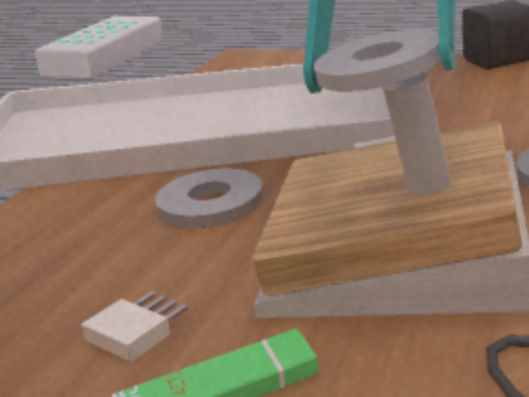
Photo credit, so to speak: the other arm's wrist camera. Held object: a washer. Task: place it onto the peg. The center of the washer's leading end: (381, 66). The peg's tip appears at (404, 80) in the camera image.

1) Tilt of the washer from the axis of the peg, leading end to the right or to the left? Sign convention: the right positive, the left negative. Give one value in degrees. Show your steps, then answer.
Leading end at (381, 66)
10 mm back along its center line: (374, 38)
If it were straight, that would be at (374, 38)
The difference has a component of 0.1 px to the left
At about 3.08 px/mm, that's 0.1 / 3.08 = 0.0 mm
Its tail end leans asin(0.0 / 10) = 0° that way
So: 0
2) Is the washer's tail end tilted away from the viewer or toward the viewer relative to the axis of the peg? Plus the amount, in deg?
0 degrees
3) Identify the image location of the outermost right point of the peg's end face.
(427, 75)
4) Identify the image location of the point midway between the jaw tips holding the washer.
(378, 76)
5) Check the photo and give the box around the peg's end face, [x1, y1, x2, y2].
[382, 72, 427, 89]
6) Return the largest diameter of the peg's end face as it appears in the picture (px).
46 px
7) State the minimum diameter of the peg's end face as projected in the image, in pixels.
14 px
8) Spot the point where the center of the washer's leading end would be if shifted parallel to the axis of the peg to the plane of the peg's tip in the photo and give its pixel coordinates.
(385, 82)
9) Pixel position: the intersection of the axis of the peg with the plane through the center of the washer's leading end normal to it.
(400, 65)
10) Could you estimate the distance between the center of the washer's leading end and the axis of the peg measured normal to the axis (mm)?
7.2 mm
